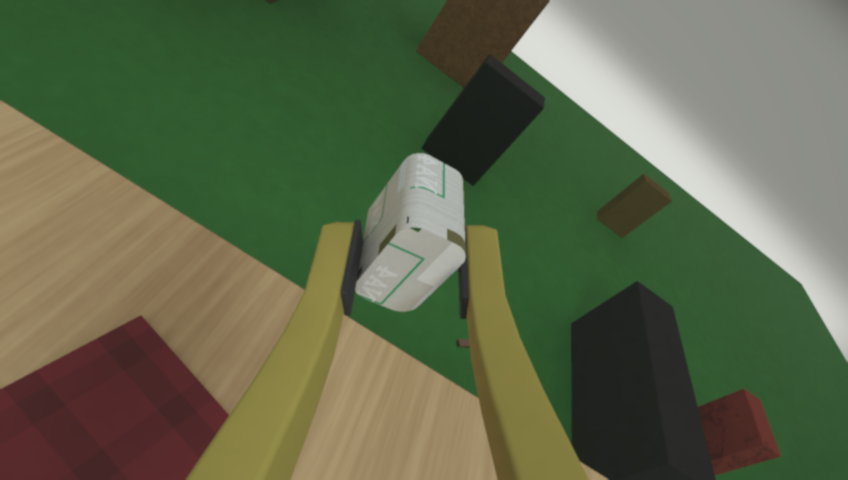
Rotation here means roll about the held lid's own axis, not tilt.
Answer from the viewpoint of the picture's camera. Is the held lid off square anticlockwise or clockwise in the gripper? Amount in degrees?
clockwise, 31.5 degrees
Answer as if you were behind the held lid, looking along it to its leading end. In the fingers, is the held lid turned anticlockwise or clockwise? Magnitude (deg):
clockwise, 31.5 degrees
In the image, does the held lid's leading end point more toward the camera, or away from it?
away
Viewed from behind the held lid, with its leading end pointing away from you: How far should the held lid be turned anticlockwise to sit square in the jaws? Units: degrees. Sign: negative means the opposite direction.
31.5
